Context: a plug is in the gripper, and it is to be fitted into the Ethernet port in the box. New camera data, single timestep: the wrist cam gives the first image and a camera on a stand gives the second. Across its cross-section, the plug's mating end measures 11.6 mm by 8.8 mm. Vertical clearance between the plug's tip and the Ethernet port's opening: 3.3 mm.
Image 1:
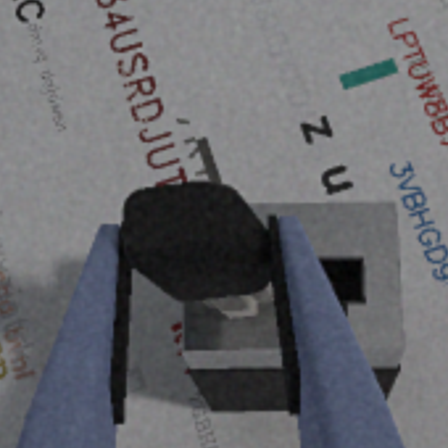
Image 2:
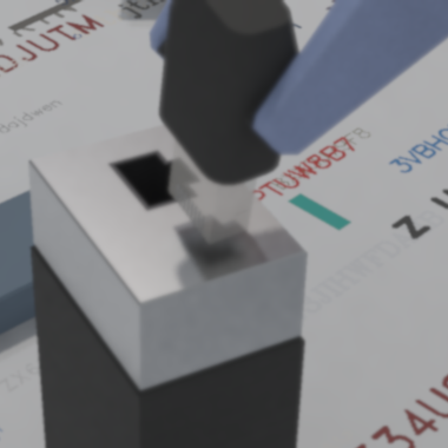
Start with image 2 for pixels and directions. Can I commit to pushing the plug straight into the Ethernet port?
No. Swing the plug's tail end 5 degrees left and 11 degrees away from the camera, pivoting on its lower end. Twist it 3 degrees clockwise, as seen from its tail end. Move the plug 8.3 mm left and 12.4 mm away from the camera. Then slide it straight in.
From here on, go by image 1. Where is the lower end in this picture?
(242, 286)
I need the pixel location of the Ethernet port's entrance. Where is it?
(326, 280)
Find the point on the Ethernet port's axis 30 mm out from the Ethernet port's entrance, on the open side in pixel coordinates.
(329, 231)
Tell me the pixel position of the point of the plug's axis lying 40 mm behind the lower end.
(170, 215)
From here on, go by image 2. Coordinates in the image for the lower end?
(208, 211)
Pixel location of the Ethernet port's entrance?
(152, 179)
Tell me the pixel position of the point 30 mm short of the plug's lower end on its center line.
(230, 56)
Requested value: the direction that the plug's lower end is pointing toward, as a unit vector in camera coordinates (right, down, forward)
[-0.15, 0.61, 0.78]
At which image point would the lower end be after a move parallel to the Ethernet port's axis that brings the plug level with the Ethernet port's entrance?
(207, 229)
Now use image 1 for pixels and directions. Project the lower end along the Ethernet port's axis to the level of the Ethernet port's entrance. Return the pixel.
(243, 290)
